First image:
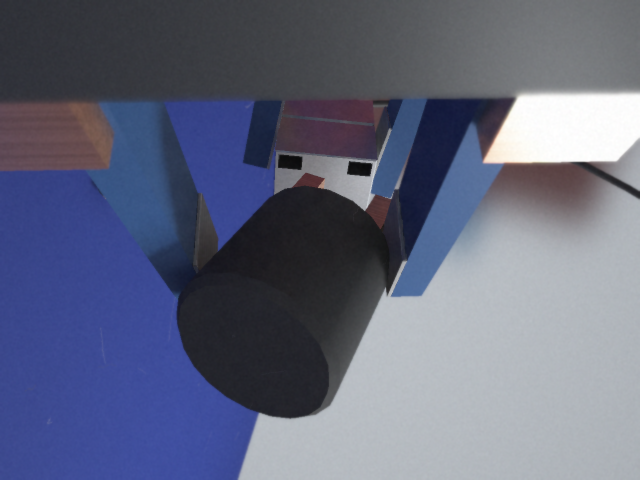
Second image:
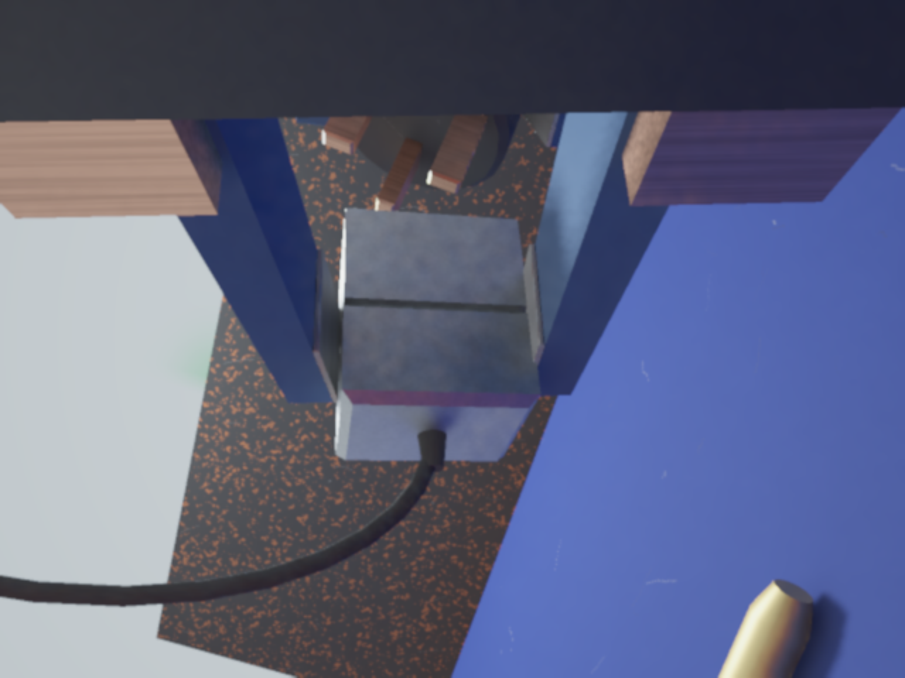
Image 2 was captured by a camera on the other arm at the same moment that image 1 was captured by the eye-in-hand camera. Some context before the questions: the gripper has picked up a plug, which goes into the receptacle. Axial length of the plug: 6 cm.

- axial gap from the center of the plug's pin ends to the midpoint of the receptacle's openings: 14.6 mm
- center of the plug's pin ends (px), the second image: (386, 193)
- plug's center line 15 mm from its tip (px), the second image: (411, 140)
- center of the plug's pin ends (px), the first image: (344, 217)
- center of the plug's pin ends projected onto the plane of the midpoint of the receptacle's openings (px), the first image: (344, 187)
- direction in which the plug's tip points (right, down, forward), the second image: [-0.32, 0.84, -0.44]
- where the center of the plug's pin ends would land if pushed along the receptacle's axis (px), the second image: (387, 249)
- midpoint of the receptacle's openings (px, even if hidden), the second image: (423, 256)
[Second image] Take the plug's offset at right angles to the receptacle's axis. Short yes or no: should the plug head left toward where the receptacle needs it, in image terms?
No
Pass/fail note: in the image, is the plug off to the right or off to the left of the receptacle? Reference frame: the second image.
Off to the left
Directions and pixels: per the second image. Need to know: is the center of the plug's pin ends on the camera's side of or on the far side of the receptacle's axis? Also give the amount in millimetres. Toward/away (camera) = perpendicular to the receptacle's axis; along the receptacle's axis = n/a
2.6 mm to the camera's side
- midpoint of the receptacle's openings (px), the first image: (322, 189)
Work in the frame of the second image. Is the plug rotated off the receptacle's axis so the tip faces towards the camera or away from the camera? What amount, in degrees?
4 deg away
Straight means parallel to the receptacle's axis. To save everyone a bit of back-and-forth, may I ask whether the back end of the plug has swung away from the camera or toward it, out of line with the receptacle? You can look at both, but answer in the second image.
Toward
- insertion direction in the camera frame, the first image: [0.03, -0.70, 0.72]
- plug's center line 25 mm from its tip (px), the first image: (313, 264)
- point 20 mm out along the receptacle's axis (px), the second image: (419, 181)
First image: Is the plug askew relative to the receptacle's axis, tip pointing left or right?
right
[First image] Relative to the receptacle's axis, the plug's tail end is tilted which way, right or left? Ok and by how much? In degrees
20 deg left
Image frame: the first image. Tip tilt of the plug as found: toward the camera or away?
As found, the tip is tilted 9° away from the camera.
